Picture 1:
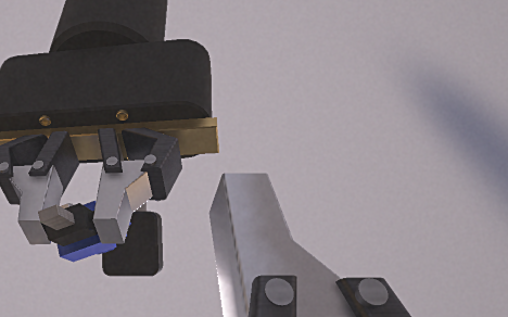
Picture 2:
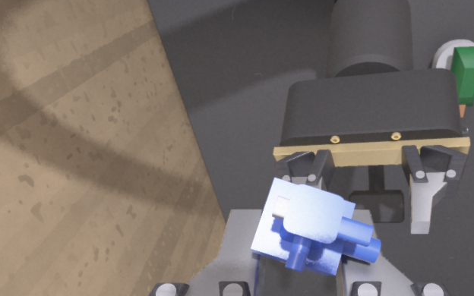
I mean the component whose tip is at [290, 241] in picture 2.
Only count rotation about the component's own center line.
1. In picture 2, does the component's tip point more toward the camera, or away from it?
away

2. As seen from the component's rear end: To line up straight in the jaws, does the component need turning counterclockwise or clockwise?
counterclockwise

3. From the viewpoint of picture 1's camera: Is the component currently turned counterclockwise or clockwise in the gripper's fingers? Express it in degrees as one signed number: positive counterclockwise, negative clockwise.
17
